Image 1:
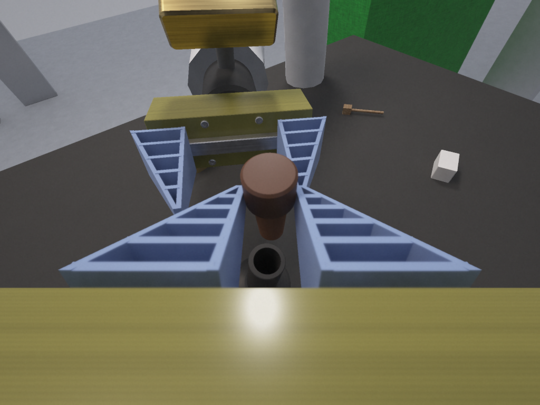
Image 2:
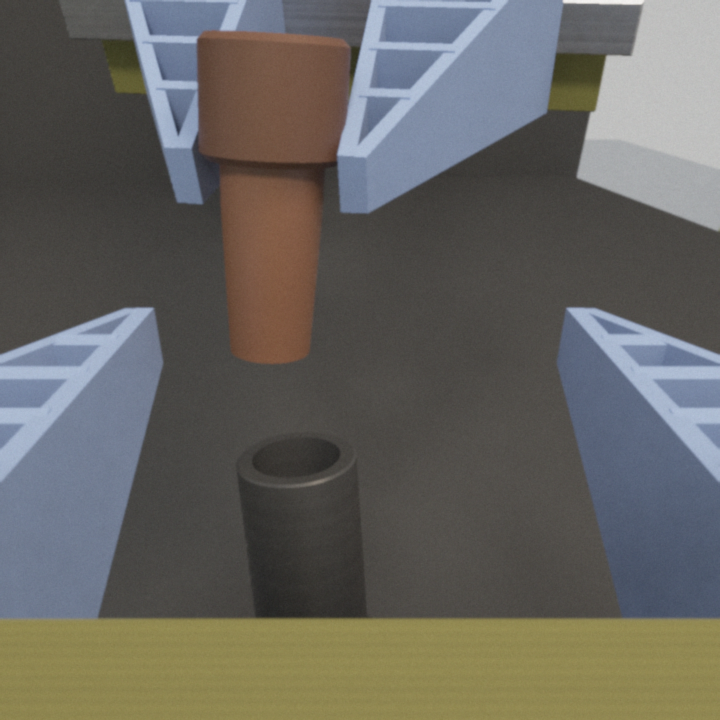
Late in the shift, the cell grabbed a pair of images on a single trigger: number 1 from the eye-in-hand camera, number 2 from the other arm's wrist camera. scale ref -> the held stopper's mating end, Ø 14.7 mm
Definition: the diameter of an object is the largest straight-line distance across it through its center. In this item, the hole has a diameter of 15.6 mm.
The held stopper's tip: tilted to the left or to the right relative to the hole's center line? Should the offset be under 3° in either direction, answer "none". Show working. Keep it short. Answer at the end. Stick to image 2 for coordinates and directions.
Tip at (270, 349)
30 mm back along its center line: (273, 150)
If it were straight, that would be at (249, 149)
The difference has a component of 23.3 px to the right
At about 7.1 px/mm, that's 23.3 / 7.1 = 3.3 mm
Its back end leans asin(3.3 / 30) = 6° that way, so its tip points to the left
So: Left
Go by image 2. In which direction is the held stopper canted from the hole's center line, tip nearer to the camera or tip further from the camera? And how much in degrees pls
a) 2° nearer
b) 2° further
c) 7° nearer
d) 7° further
b
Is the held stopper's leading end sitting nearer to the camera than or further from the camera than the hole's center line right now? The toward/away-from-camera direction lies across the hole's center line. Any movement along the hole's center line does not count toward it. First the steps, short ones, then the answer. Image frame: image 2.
Image 2: tip at (270, 349), hole at (296, 456)
Image 1: tip at (271, 229), hole at (267, 260)
Let g be the gap along the axis, d the offset away from image 2's camera, and s the offset to the right in image 2
s ≈ -2.5 mm
In image 2 it looks 16.8 mm out along the axis: 0.9 g + 0.44 d = 16.8
In image 1 it looks 15.4 mm out along the axis: 0.33 g - 0.82 d - 0.47 s = 15.4
Solving: g = 22.7 mm, d = -8.2 mm
So: Nearer
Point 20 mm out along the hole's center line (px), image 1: (270, 247)
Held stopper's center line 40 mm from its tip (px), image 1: (269, 180)
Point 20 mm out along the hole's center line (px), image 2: (285, 348)
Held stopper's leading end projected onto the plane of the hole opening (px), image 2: (283, 479)
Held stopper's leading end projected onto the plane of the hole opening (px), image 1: (267, 246)
